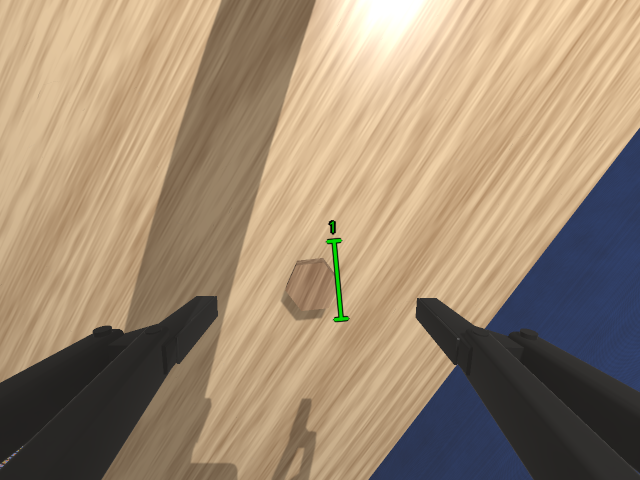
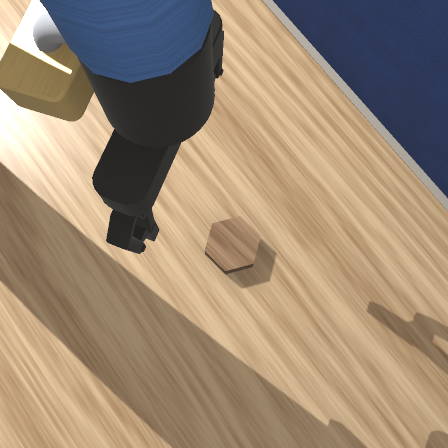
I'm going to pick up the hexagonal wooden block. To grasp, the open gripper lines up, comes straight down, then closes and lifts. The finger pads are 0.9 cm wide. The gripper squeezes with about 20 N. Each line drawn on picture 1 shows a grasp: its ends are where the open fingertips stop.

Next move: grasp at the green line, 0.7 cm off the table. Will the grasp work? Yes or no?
No
